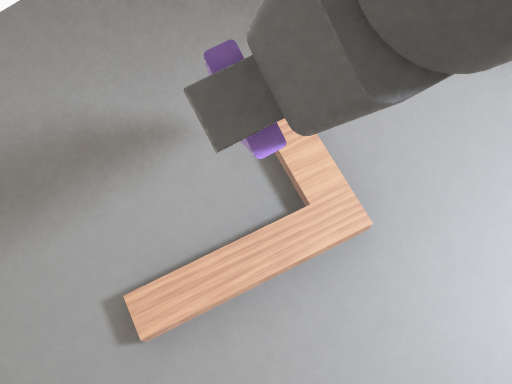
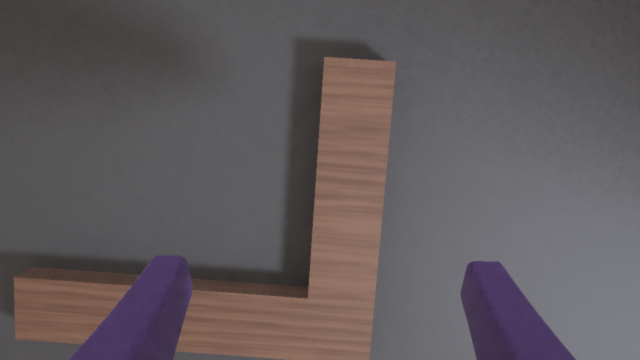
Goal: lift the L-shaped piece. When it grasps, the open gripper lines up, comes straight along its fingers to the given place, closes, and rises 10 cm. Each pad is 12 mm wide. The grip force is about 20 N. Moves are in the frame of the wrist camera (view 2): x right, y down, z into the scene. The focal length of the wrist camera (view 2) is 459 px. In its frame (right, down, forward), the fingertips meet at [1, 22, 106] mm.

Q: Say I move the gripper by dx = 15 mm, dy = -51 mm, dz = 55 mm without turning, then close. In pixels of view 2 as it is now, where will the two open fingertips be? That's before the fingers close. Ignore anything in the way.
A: [277, 96] and [457, 98]

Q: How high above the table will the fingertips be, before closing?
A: 19 mm

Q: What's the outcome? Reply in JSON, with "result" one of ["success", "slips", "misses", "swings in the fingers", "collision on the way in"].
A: {"result": "misses"}

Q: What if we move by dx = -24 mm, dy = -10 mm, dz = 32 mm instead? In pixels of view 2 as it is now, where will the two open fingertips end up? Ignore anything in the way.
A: [141, 219] and [350, 223]
